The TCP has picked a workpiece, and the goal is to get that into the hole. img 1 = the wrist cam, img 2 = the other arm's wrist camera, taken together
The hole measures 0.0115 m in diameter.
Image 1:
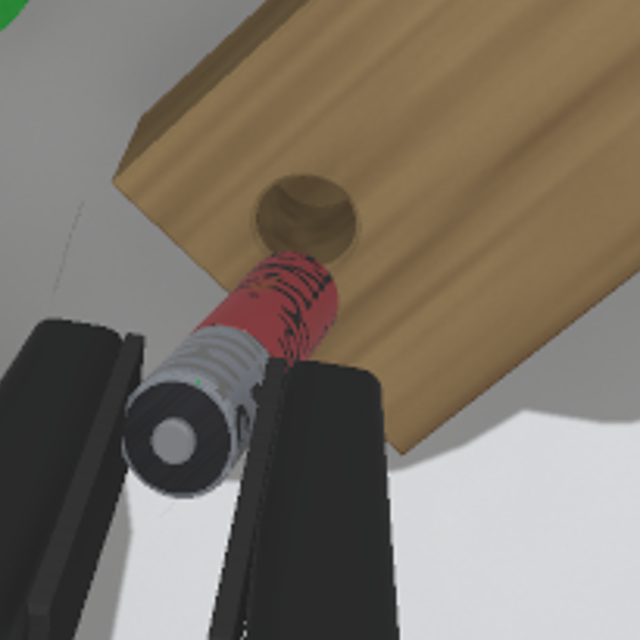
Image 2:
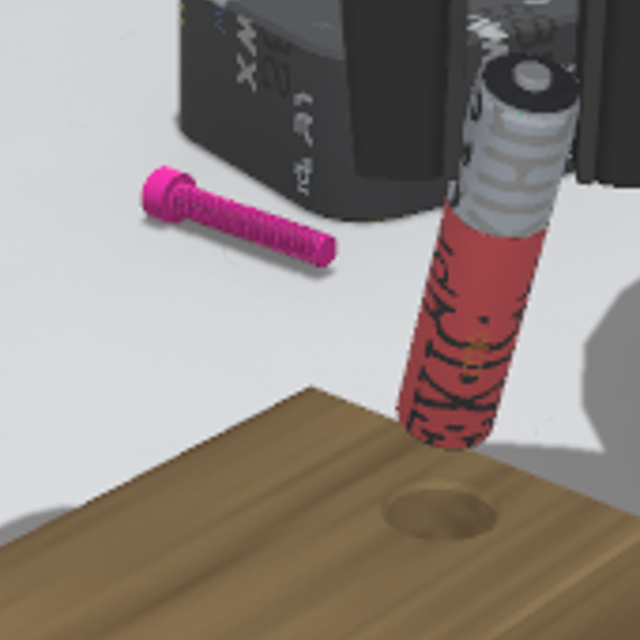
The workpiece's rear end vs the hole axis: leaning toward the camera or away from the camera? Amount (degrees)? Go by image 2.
14 degrees toward
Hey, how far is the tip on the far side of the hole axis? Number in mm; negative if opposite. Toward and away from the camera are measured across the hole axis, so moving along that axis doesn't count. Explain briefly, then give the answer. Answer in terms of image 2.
Image 2: tip at (444,417), hole at (440,510)
Image 1: tip at (292,297), hole at (305,224)
Let g be the gap along the axis, d the offset away from image 2's camera, and s the offset to the right in image 2
s ≈ -0.1 mm
In image 2 it looks 9.7 mm out along the axis: 0.87 g + 0.49 d = 9.7
In image 1 it looks 8.0 mm out along the axis: 0.49 g + 0.87 d + 0.04 s = 8.0
Solving: g = 8.7 mm, d = 4.3 mm
=> +4.3
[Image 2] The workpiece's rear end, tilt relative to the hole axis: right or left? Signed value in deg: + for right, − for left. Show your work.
Tip at (444,417)
30 mm back along its center line: (501,196)
If it were straight, that would be at (456,154)
The difference has a component of 46.7 px right
At about 10.03 px/mm, that's 46.7 / 10.03 = 4.7 mm
Its rear end leans asin(4.7 / 30) = 9° that way, so its tip points left
=> +9
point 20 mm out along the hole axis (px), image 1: (286,319)
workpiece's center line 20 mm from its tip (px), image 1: (247,352)
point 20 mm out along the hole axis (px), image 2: (448,339)
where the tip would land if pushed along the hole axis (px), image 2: (441,490)
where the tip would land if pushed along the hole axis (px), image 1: (301,257)
